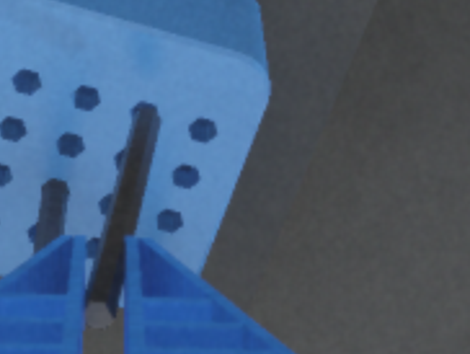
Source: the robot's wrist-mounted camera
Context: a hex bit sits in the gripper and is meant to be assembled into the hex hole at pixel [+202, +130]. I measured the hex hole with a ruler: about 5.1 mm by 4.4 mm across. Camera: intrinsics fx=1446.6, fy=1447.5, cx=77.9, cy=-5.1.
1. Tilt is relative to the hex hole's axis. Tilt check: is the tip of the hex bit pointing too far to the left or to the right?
right
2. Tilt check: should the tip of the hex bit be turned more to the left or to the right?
left
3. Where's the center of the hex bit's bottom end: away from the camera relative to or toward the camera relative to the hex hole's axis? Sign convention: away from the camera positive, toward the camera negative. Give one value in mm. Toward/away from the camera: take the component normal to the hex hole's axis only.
-7.3
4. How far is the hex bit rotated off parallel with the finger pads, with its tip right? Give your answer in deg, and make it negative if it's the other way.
8
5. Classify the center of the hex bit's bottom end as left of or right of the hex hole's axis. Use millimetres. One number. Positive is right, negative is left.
-8.6
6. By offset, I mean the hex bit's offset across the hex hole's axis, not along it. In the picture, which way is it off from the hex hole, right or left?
left
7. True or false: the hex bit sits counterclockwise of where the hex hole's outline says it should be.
True.
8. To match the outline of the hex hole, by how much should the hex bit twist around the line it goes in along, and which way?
Clockwise, 15°.
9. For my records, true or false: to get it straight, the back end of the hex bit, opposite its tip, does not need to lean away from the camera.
False
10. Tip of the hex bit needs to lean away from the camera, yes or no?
No
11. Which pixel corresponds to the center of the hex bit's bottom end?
[147, 118]
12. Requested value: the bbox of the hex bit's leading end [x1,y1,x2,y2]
[133, 106, 161, 129]
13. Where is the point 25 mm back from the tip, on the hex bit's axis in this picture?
[125, 203]
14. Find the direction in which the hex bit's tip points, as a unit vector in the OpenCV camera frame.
[0.16, -0.39, 0.90]
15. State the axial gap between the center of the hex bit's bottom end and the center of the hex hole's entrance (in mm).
8.5
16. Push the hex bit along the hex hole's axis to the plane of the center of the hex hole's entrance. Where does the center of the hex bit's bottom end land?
[148, 91]
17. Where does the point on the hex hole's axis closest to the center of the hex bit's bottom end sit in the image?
[204, 158]
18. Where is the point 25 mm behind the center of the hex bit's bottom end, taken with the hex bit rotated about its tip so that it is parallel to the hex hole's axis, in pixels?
[145, 209]
